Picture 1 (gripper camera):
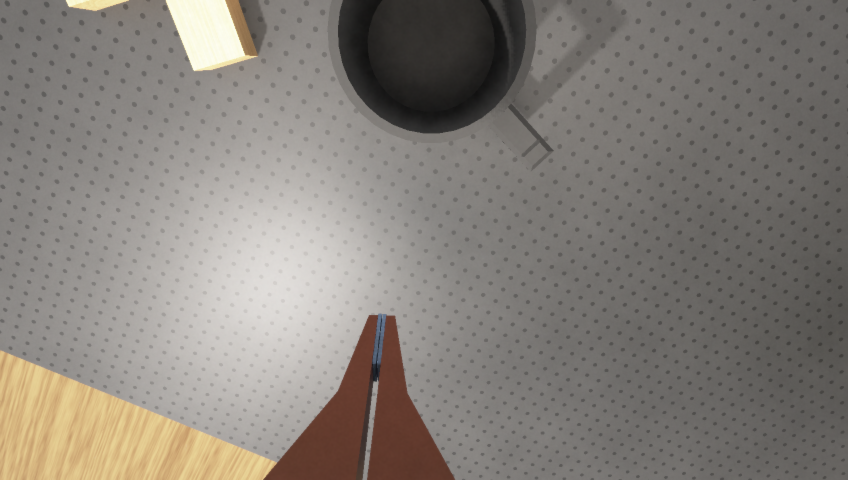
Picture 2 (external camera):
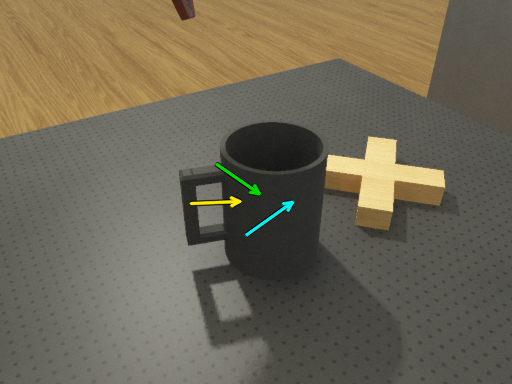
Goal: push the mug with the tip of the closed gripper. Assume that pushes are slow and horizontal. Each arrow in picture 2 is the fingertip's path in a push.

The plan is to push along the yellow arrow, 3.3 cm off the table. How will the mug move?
It slides, and turns clockwise by about 10° (seen from above).
